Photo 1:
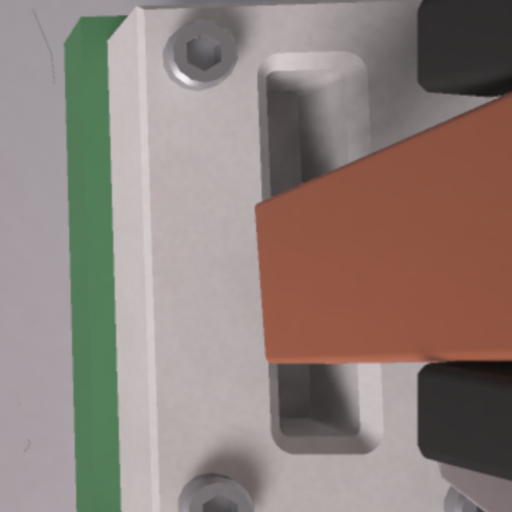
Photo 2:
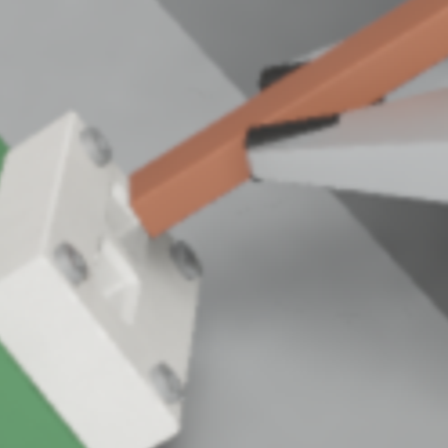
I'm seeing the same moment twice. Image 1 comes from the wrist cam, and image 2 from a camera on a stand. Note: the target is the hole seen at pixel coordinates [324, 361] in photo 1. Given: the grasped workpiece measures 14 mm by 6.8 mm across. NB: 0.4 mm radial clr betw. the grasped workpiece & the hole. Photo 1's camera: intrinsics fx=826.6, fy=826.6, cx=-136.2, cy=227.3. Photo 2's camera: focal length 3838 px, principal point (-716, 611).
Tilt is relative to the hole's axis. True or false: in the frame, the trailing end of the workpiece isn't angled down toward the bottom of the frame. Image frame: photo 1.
True
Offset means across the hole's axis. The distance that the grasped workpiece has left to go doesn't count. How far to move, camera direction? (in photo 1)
6.6 mm away from the camera.
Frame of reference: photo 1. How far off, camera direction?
6.6 mm too close to the camera.
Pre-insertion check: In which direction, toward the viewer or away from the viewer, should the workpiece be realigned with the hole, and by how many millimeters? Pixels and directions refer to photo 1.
Away from the viewer, 6.6 mm
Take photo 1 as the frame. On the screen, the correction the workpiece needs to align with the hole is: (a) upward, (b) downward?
(b) downward
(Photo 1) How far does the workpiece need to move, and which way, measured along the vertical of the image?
6.8 mm toward the bottom
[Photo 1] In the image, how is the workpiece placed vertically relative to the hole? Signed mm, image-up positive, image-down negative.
+6.8 mm
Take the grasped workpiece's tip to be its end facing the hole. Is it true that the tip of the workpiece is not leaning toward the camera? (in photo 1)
No
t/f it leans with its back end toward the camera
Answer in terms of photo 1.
false
